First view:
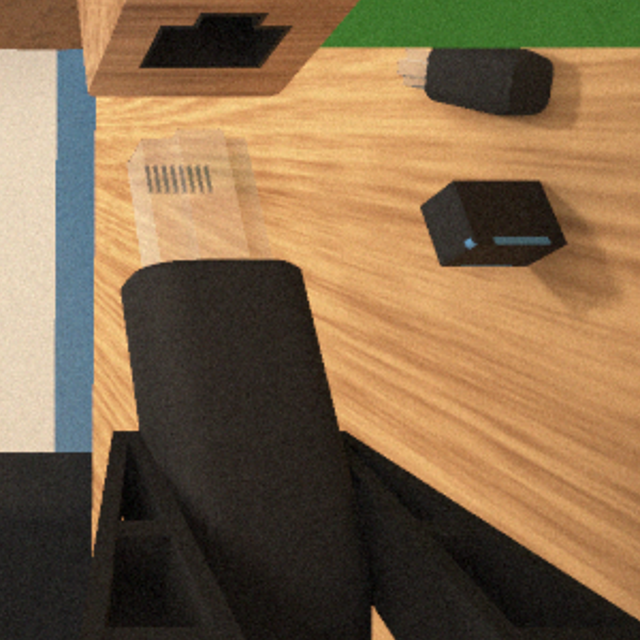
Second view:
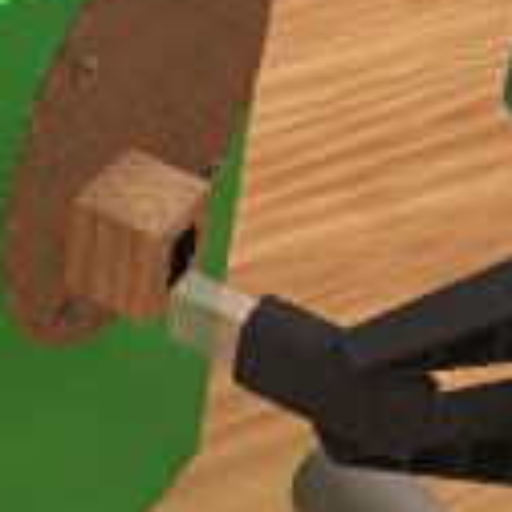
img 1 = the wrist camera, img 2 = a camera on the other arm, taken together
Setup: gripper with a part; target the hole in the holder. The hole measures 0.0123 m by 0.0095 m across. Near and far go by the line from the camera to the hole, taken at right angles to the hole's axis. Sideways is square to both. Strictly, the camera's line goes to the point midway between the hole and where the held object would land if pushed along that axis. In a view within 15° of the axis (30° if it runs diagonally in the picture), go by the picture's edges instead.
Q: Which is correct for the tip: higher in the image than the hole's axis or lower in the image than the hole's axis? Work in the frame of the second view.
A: lower
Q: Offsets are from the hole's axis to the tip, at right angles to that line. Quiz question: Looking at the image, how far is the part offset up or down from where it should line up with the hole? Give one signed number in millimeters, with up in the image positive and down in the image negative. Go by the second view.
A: -8 mm
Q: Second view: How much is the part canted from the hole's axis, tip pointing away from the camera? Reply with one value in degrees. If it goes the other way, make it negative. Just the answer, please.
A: -1
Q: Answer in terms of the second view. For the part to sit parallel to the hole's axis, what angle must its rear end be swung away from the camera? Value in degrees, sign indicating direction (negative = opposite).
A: -1
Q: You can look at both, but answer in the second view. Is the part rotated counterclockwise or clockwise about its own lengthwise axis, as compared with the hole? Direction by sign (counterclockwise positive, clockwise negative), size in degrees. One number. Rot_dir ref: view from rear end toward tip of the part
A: 0
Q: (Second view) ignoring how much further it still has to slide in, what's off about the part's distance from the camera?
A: it's too close
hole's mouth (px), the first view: (212, 47)
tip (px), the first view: (183, 149)
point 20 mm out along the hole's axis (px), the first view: (247, 227)
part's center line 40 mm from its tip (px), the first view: (255, 536)
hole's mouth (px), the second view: (180, 255)
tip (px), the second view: (177, 302)
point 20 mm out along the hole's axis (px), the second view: (273, 299)
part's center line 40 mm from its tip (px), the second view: (378, 400)
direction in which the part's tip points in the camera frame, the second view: [-0.83, -0.37, 0.42]
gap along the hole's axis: 6 mm
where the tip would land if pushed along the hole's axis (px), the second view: (148, 287)
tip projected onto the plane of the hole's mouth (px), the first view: (175, 100)
